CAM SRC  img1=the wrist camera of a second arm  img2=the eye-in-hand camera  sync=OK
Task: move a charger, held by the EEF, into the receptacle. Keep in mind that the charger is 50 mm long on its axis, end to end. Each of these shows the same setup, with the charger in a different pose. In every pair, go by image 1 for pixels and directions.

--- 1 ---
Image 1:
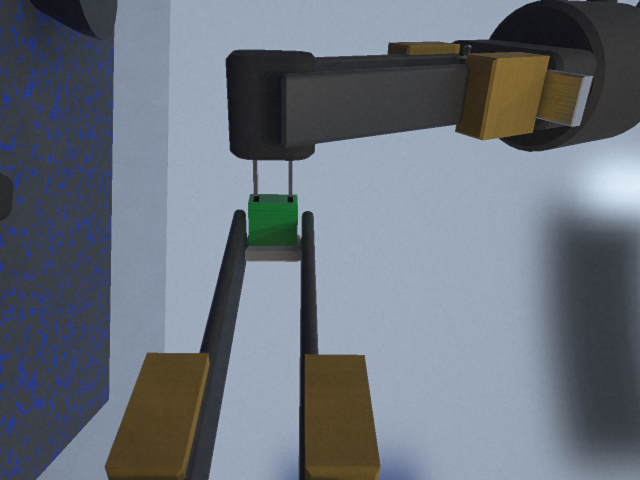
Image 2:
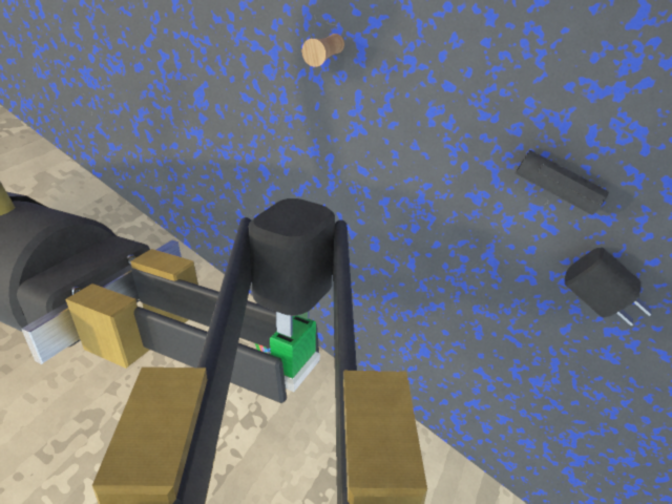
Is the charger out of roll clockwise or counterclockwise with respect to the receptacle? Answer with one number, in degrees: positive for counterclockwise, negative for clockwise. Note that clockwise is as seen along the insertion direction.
0
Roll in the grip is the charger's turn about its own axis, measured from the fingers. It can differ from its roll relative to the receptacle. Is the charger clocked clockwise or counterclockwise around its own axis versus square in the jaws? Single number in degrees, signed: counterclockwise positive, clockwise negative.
-29
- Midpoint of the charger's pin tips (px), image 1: (273,193)
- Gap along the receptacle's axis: 2.0 mm

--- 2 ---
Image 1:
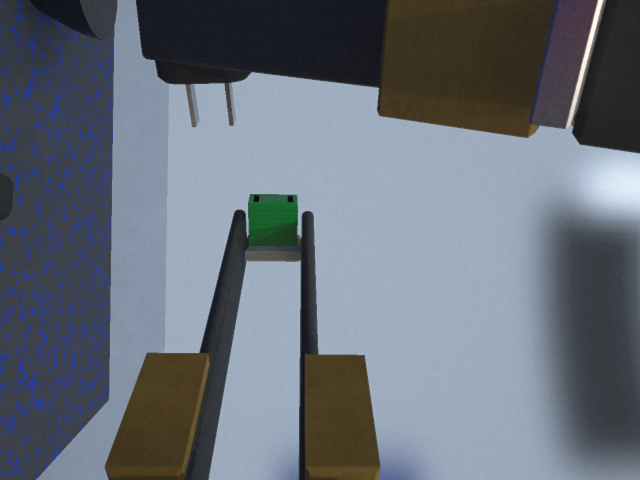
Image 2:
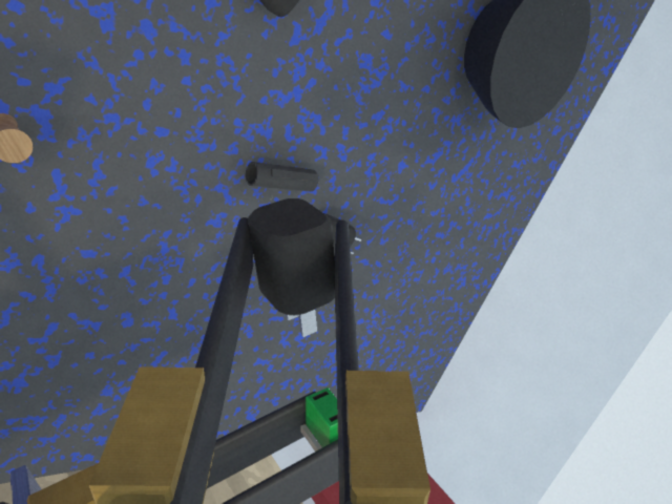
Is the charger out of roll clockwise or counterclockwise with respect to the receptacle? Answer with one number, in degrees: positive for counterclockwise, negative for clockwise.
-1
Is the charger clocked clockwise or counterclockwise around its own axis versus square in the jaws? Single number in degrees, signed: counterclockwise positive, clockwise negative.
31
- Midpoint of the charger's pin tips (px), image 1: (214,124)
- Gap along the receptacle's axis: 27.9 mm

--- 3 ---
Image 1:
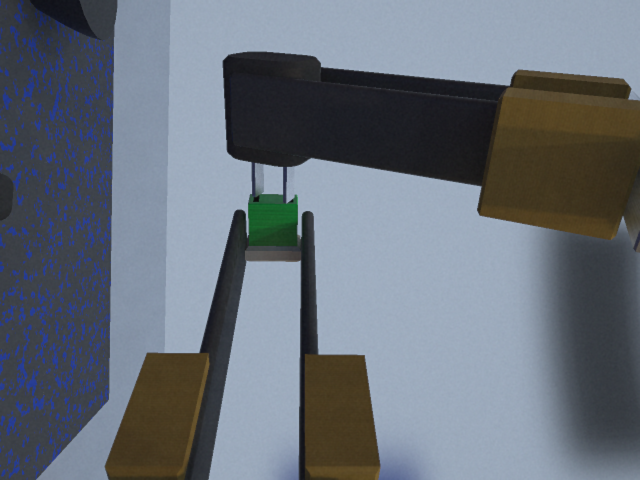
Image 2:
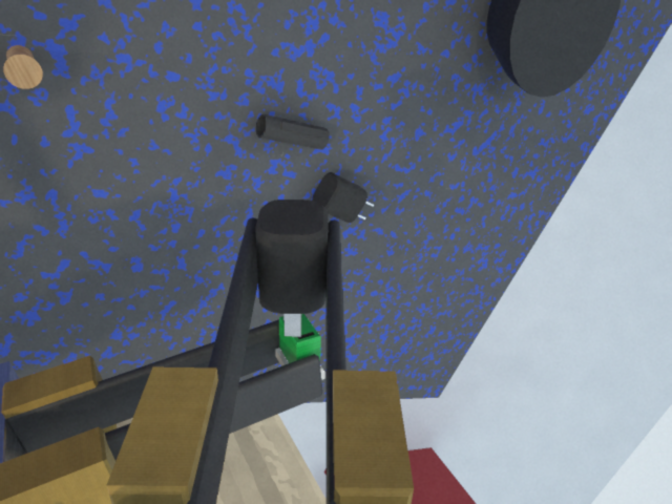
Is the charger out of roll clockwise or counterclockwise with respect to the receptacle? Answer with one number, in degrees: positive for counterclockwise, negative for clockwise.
-26
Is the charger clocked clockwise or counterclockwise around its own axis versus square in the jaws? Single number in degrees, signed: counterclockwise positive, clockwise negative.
0
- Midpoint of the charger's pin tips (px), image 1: (273,198)
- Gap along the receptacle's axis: 1.3 mm

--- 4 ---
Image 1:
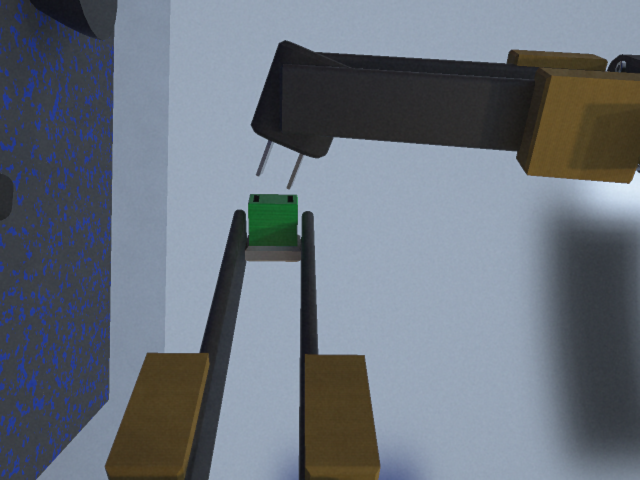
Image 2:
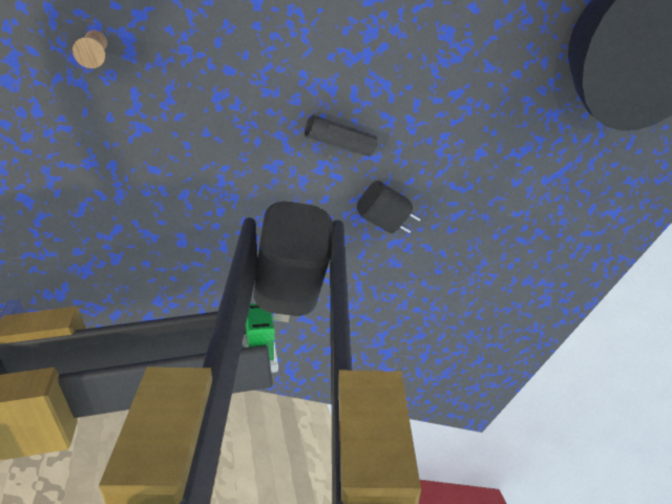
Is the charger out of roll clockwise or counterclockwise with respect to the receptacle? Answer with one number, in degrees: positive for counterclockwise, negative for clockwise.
-11
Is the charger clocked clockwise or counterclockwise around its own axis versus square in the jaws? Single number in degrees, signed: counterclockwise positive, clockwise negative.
-2
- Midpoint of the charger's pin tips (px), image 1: (274,181)
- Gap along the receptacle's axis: 3.6 mm

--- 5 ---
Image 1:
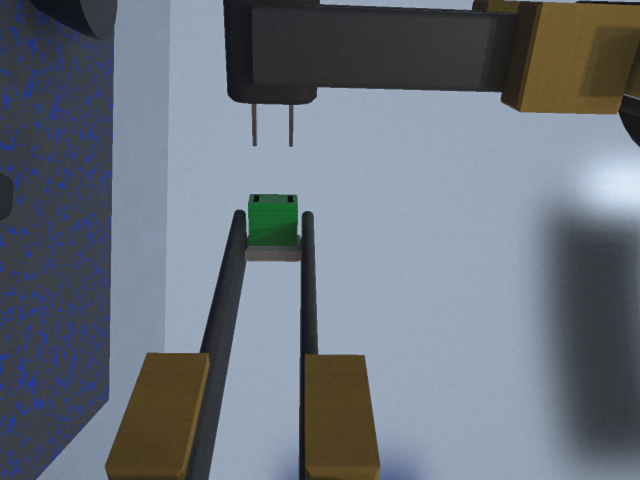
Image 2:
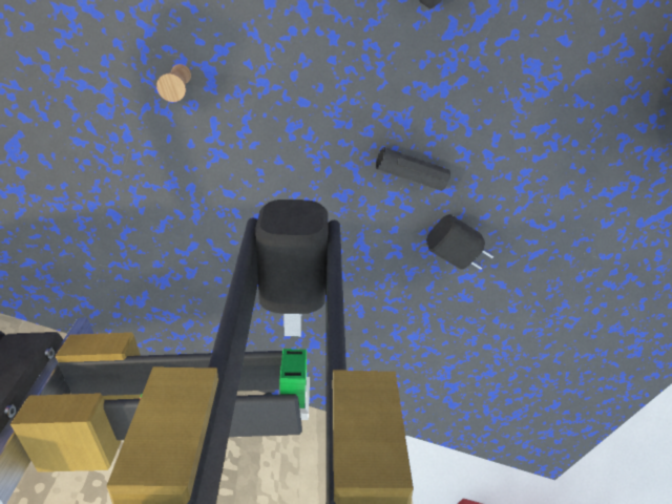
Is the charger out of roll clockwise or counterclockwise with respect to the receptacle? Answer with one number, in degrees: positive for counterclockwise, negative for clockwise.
0
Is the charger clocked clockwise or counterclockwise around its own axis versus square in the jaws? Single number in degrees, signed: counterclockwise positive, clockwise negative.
0
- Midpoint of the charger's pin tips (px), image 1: (273,144)
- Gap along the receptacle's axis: 20.8 mm
